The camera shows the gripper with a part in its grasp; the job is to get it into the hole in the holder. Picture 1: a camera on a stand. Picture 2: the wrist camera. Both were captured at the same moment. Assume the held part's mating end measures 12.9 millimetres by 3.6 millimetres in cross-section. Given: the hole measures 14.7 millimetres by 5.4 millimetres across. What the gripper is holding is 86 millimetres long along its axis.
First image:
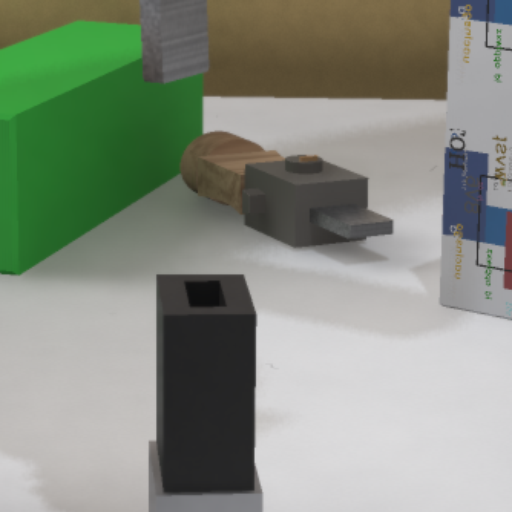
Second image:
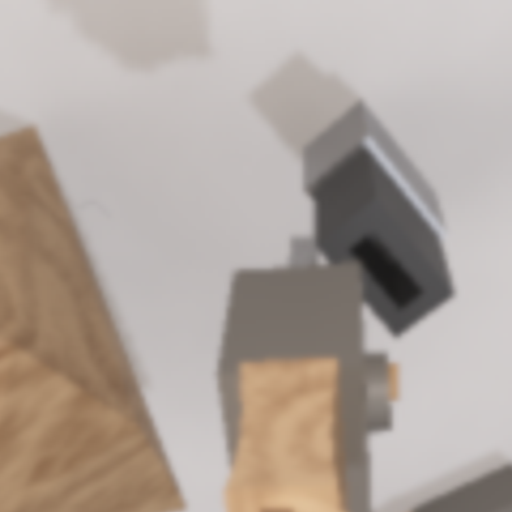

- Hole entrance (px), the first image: (205, 293)
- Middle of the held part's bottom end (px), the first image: (176, 76)
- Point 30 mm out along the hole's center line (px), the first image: (206, 93)
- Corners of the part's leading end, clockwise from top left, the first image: (144, 81), (188, 69), (207, 71), (164, 83)
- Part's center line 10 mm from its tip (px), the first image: (174, 10)
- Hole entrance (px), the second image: (386, 271)
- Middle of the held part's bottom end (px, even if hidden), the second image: (306, 277)
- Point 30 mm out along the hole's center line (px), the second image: (399, 351)
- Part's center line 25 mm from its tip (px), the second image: (302, 359)
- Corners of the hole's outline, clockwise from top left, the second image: (347, 249), (372, 230), (424, 292), (400, 310)
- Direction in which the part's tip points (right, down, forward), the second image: [0.01, -0.62, 0.79]
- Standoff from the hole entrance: 29.3 mm
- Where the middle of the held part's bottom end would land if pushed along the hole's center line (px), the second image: (304, 204)
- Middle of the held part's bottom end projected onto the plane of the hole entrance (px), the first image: (176, 263)
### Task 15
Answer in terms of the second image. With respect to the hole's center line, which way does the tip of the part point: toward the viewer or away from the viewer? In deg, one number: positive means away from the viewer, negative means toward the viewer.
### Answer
-1
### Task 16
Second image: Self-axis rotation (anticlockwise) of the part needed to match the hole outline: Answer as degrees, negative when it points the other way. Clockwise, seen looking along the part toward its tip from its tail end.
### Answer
36
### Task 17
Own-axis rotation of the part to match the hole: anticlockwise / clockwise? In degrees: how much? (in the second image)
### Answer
Anticlockwise, 36°
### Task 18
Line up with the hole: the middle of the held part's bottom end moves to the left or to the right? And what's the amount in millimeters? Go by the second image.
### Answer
Right, 12.6 mm
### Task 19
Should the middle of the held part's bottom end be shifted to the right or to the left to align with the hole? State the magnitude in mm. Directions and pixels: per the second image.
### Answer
Right, 12.6 mm
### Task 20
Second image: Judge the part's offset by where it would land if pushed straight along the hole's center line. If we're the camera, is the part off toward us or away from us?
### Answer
toward us
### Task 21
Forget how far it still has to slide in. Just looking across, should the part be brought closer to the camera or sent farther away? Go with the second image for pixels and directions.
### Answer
farther away
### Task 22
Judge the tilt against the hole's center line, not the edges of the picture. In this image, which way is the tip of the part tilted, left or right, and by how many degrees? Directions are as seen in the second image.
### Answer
Right, 2 degrees
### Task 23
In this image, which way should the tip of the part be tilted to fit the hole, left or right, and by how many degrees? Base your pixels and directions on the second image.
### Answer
Left, 2 degrees
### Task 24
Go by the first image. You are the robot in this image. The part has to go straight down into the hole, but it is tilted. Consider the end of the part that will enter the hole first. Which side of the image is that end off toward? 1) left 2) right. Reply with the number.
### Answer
2
